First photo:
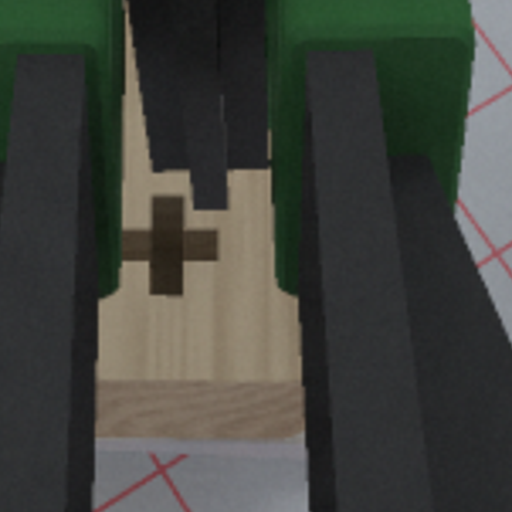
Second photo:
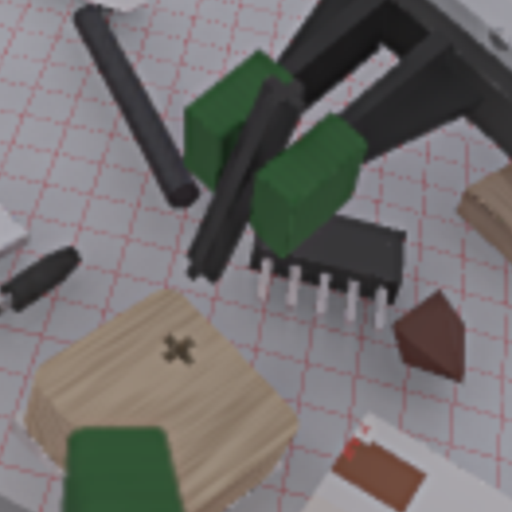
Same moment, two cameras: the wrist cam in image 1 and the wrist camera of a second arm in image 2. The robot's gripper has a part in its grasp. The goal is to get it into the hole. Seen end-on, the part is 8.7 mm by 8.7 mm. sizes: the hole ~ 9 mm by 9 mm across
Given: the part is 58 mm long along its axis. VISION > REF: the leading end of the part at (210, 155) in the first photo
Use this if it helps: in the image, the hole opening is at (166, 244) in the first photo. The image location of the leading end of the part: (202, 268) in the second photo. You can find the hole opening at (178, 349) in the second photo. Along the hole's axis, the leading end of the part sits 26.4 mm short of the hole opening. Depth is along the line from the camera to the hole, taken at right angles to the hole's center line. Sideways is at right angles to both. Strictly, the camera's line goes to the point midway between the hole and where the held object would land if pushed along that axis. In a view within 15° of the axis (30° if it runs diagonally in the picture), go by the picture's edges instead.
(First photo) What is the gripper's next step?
Swing the part's rear end 3° right, pivoting on its tip. Shift the part 3.4 mm left and 2.0 mm away from the camera. Then slide it straight in.
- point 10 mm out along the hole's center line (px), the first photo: (166, 205)
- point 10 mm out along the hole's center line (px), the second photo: (188, 325)
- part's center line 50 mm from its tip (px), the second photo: (273, 118)
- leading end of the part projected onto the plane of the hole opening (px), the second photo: (175, 335)
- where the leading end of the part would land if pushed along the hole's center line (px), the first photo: (205, 267)
